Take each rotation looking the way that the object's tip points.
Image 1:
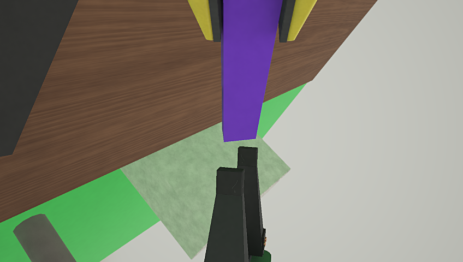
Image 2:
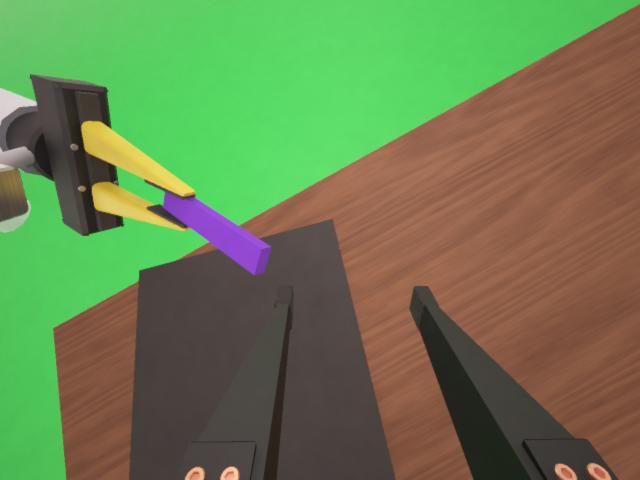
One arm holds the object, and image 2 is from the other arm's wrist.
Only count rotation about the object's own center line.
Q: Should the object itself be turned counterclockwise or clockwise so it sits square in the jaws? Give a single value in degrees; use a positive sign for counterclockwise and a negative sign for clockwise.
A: -9
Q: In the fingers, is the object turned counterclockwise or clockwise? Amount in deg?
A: counterclockwise, 9 deg
